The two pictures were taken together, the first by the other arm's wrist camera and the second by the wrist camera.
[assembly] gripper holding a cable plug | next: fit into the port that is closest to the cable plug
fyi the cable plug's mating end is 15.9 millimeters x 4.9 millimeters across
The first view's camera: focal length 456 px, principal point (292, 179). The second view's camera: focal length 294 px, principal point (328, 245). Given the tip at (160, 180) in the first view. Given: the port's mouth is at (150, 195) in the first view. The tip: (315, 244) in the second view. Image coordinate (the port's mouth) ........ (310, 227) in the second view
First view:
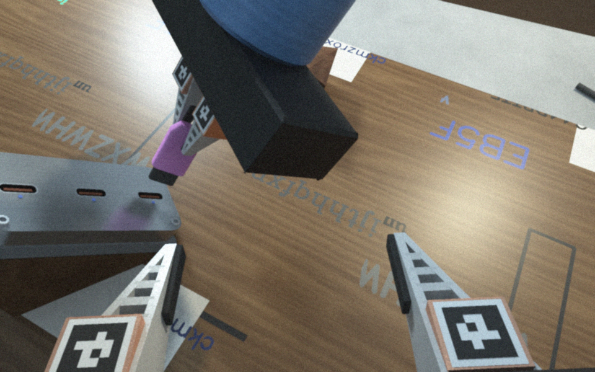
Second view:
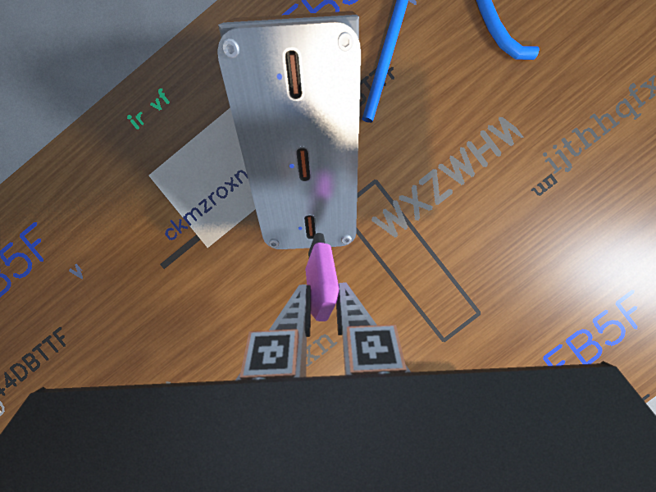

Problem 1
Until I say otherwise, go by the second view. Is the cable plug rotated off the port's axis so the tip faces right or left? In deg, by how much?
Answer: 6° left
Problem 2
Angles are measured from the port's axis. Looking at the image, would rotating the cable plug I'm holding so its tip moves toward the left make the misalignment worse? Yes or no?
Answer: Yes
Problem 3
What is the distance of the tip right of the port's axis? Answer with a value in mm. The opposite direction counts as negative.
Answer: 3.1
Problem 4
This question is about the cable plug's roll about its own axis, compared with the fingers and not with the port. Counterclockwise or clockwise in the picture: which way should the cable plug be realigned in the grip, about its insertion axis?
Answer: counterclockwise
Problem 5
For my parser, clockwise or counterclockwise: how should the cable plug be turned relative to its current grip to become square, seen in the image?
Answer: counterclockwise
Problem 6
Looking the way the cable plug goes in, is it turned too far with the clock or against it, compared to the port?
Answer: With it
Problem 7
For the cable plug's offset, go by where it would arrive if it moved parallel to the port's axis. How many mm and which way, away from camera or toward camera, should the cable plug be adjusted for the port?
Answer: 2.4 mm toward the camera.
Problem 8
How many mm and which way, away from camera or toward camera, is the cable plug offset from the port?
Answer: 2.4 mm away from the camera.
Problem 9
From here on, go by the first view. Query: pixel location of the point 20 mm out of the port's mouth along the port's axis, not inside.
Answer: (164, 173)
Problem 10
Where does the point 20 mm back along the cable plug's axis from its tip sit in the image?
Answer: (174, 155)
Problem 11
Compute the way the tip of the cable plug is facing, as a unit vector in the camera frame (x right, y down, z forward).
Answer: [-0.54, 0.73, 0.42]
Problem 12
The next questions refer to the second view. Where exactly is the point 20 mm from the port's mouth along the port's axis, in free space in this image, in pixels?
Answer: (309, 252)
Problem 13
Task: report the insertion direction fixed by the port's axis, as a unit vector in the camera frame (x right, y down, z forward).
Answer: [-0.03, -0.66, 0.75]
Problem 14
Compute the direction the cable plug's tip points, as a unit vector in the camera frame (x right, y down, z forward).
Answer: [-0.12, -0.66, 0.74]
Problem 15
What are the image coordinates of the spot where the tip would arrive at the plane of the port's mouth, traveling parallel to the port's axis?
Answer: (315, 231)
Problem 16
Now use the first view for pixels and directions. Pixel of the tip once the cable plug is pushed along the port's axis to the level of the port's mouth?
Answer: (153, 192)
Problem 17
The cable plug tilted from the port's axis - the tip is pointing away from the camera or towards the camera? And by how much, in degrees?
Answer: 5° towards
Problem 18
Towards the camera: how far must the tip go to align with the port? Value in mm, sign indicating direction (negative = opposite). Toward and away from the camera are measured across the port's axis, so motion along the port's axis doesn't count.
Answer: 3.9
